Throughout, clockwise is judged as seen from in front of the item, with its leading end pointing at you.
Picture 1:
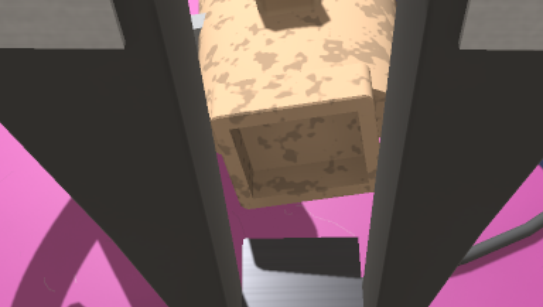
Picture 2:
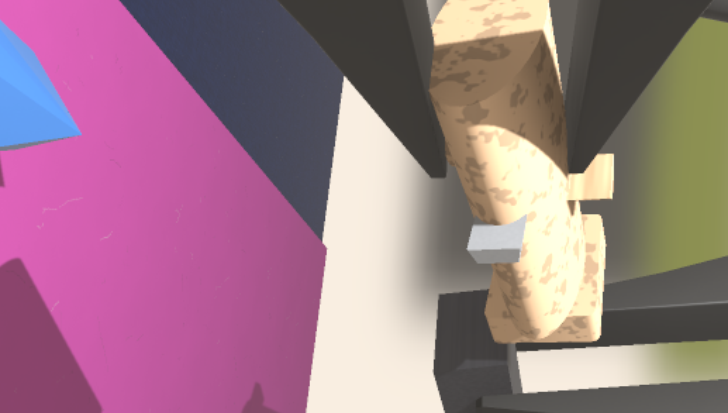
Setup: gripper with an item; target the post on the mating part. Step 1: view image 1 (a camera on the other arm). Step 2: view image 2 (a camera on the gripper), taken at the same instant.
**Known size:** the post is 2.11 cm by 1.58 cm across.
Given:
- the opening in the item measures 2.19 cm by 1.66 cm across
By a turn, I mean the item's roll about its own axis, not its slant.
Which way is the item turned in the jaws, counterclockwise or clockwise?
Counterclockwise
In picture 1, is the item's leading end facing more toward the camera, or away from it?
Toward
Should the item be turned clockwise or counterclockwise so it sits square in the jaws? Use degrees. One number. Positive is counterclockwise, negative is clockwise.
-9.7
